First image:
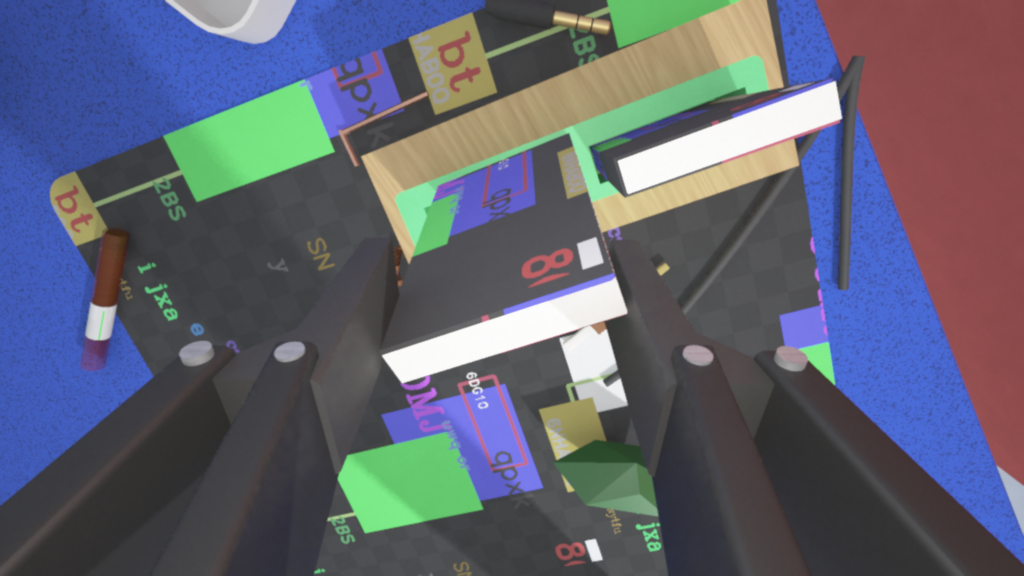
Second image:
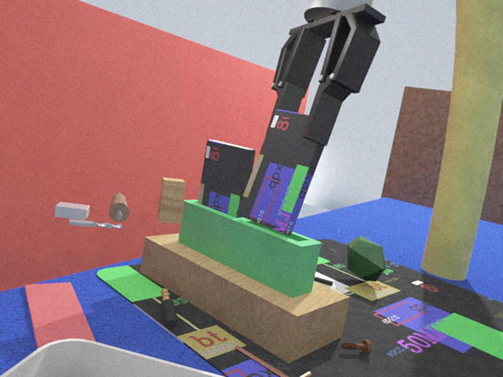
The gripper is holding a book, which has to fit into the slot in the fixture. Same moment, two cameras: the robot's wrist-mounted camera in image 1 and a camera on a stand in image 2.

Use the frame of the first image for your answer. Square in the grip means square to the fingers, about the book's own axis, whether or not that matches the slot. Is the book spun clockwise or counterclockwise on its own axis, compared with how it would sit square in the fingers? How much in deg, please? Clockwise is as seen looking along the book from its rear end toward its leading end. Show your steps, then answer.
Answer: Across its leading end, its midline runs from (445, 196) to (572, 145)
Square in the fingers, that would run from (438, 171) to (575, 172)
So it's rolled about 23° counterclockwise
Answer: Counterclockwise, 23°
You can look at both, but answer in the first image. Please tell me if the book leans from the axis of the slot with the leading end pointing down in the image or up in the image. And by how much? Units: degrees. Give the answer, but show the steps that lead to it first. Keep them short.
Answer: Leading end at (507, 171)
50 mm back along its center line: (504, 226)
If it were straight, that would be at (490, 185)
The difference has a component of 42.4 px down in the image
At about 3.21 px/mm, that's 42.4 / 3.21 = 13.2 mm
Its rear end leans asin(13.2 / 50) = 15° that way, so its leading end points up in the image
Answer: Up, 15°
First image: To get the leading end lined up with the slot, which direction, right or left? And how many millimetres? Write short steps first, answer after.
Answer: Leading end at (507, 171), slot at (496, 201)
Gap along the axis ≈ 3.2 mm
Pushed straight in, it lands at (507, 171)
Its miss has a component of 11.3 px right
Scale that way ≈ 2.39 px/mm
Offset = 11.3 / 2.39 = 4.7 mm
Answer: Left, 4.7 mm
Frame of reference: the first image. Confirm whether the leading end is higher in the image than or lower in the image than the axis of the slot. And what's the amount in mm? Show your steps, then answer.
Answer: Leading end at (507, 171), slot at (496, 201)
Gap along the axis ≈ 3.2 mm
Pushed straight in, it lands at (507, 171)
Its miss has a component of 30.2 px up in the image
Scale that way ≈ 2.44 px/mm
Offset = 30.2 / 2.44 = 12.4 mm
Answer: Higher, 12.4 mm
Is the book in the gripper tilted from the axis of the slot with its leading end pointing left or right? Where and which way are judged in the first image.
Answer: Left
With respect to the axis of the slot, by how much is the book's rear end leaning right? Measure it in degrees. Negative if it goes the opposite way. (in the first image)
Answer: 4
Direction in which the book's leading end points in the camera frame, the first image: [0.01, -0.55, 0.83]
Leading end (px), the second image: (262, 224)
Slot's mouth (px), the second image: (276, 230)
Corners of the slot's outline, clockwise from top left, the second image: (245, 221), (256, 220), (309, 239), (298, 241)
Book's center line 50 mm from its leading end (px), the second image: (282, 172)
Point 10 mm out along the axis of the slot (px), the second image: (278, 219)
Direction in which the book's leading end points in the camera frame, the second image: [-0.36, 0.93, -0.04]
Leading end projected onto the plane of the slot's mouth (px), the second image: (261, 228)
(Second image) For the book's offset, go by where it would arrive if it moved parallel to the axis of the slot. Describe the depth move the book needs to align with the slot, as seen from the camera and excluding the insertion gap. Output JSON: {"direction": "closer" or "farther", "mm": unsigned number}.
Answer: {"direction": "farther", "mm": 2.4}
